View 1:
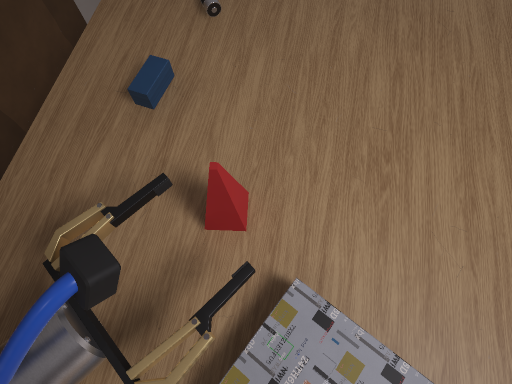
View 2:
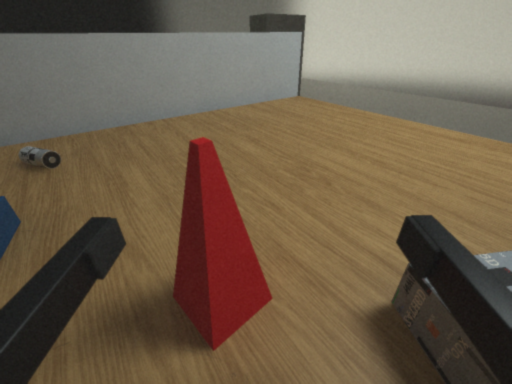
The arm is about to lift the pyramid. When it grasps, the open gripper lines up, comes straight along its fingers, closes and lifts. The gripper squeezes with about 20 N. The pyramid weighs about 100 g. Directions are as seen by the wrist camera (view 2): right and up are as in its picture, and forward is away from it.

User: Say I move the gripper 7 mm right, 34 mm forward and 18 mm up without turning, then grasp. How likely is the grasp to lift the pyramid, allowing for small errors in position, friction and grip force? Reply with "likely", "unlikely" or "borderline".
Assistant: borderline
